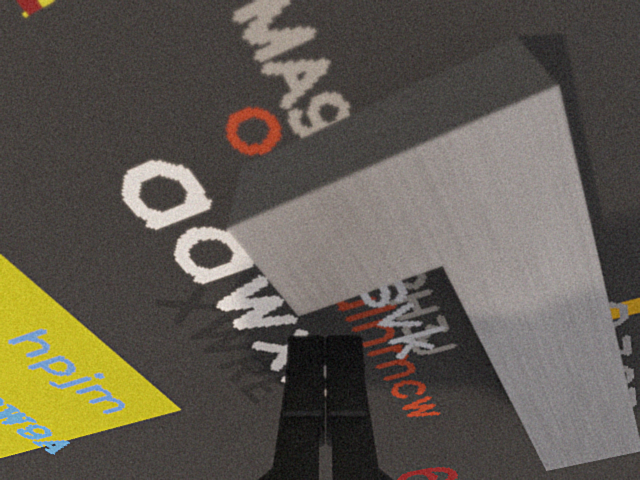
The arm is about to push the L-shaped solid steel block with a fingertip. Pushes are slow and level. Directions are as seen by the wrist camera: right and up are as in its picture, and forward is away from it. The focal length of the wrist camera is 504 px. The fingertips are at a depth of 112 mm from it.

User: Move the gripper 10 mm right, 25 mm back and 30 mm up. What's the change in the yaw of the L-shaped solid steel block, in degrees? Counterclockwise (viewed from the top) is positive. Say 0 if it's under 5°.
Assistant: -21

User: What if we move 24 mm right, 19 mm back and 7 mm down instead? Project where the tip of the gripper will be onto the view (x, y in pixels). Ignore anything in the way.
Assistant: (457, 413)
